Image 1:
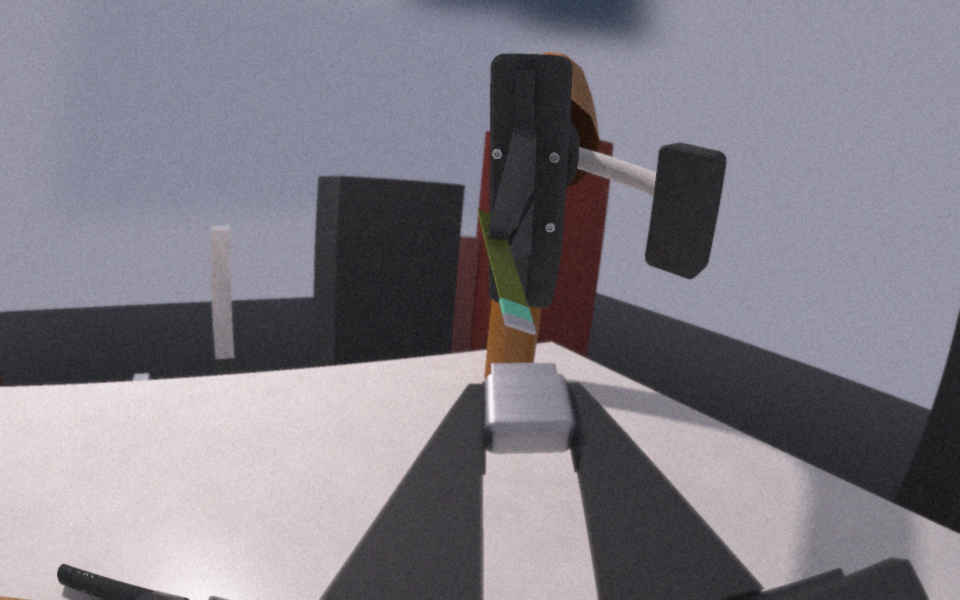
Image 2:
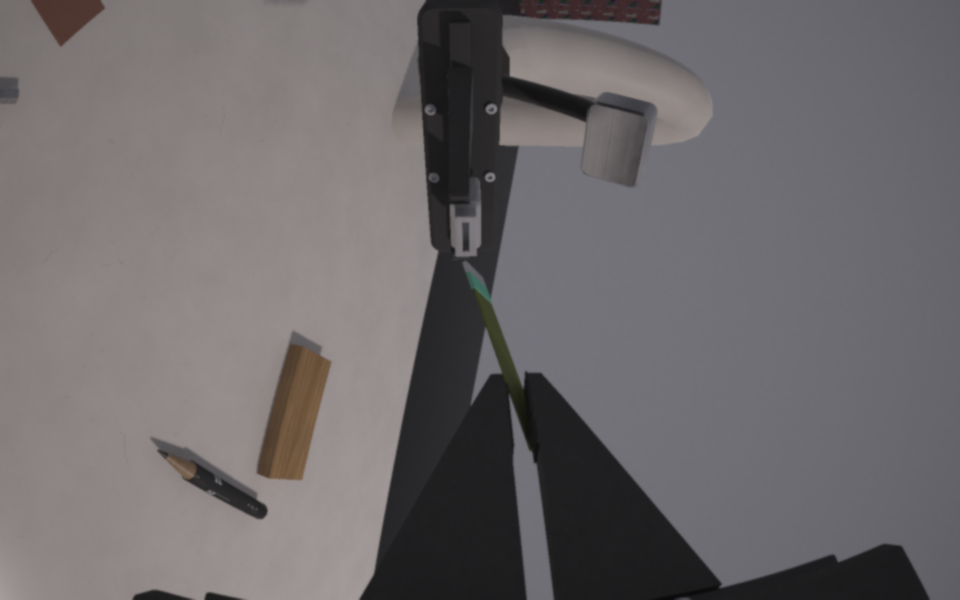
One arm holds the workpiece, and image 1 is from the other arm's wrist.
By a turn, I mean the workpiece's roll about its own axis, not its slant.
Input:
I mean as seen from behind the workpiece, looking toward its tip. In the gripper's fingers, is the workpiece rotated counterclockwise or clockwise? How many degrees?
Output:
counterclockwise, 30°
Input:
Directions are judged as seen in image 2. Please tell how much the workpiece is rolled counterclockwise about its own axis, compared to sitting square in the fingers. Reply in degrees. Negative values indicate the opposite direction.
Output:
30
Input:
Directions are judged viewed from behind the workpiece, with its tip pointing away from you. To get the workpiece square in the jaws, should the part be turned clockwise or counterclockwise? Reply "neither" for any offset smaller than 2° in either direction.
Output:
clockwise
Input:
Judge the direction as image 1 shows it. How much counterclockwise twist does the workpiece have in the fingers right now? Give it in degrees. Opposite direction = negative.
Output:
-30
